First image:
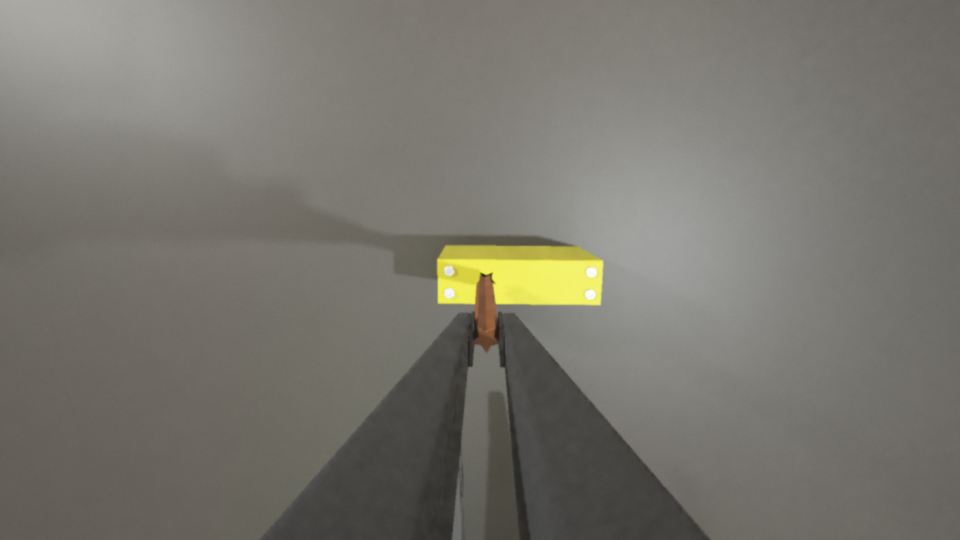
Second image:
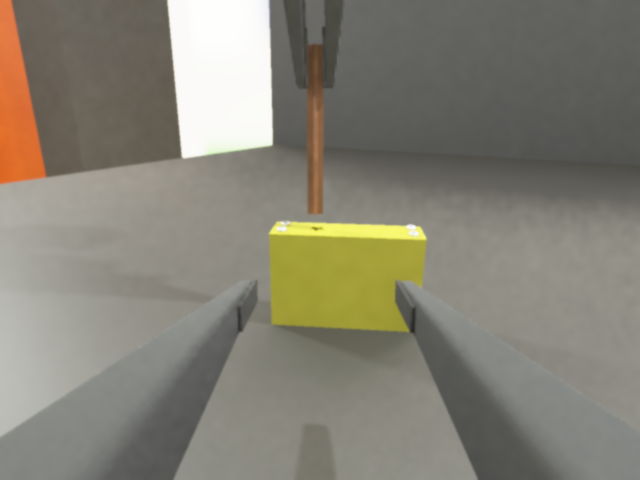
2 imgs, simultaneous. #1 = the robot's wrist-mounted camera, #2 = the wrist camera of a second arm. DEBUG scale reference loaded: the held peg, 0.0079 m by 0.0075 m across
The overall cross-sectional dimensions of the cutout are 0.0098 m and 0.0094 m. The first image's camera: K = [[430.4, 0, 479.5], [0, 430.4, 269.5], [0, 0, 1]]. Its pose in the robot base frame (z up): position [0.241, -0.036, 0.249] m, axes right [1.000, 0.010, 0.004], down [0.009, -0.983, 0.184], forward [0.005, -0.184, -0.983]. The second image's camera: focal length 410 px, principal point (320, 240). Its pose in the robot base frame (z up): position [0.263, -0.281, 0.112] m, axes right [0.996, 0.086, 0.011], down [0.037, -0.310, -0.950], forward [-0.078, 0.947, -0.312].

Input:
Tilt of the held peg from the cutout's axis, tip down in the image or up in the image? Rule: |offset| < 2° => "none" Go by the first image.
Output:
none
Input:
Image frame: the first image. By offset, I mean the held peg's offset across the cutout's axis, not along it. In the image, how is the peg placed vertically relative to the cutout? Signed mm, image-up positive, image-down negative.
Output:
+0.9 mm
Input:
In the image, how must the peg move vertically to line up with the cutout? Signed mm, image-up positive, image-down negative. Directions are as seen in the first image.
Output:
-0.9 mm
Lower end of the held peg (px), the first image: (484, 282)
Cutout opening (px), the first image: (486, 280)
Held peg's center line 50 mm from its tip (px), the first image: (485, 310)
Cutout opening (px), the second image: (316, 228)
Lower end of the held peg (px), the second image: (315, 213)
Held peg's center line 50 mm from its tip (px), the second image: (315, 111)
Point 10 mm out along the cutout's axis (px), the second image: (317, 209)
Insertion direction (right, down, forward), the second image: [-0.01, 0.95, 0.31]
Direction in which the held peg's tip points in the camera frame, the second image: [0.00, 0.96, 0.29]
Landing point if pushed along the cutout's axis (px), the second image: (315, 227)
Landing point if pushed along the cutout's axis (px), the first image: (484, 278)
